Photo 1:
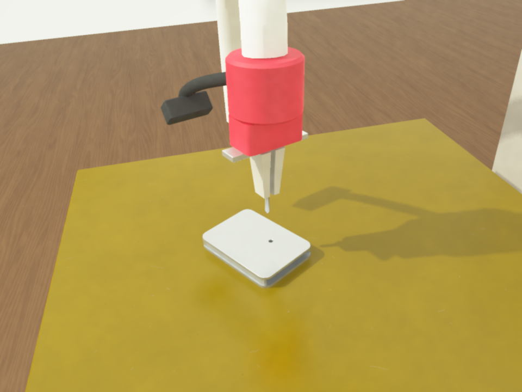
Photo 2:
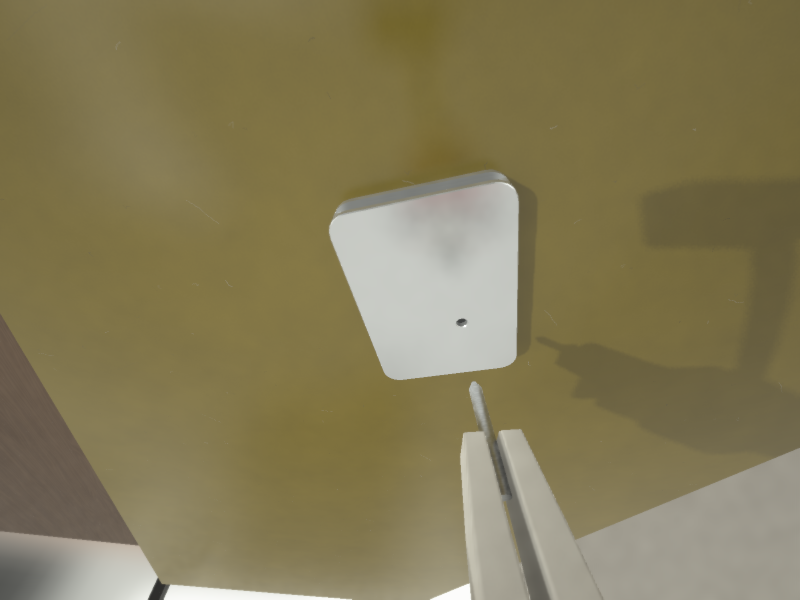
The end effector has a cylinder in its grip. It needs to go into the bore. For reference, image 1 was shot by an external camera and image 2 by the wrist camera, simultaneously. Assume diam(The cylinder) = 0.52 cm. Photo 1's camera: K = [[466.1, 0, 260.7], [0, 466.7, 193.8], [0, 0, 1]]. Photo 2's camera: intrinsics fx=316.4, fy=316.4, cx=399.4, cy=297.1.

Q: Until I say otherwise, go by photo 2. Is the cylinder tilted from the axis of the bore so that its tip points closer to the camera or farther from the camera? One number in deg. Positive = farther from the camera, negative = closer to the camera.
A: 0
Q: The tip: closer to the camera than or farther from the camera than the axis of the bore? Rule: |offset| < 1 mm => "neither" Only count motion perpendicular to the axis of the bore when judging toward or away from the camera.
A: Closer
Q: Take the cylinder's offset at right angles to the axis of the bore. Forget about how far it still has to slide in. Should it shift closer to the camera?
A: No
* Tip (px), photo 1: [267, 212]
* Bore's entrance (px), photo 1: [270, 240]
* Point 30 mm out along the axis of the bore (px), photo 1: [269, 219]
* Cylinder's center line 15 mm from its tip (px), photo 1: [267, 200]
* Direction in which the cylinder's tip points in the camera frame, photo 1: [0.02, 0.86, 0.51]
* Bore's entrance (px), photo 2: [461, 323]
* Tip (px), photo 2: [473, 382]
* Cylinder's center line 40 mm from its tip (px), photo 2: [501, 488]
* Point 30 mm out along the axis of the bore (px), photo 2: [471, 370]
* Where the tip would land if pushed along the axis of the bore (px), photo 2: [461, 319]
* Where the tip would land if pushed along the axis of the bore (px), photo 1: [269, 239]
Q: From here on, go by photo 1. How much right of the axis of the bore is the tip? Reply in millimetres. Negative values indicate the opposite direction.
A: -1.7
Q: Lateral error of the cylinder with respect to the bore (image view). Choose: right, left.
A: Left
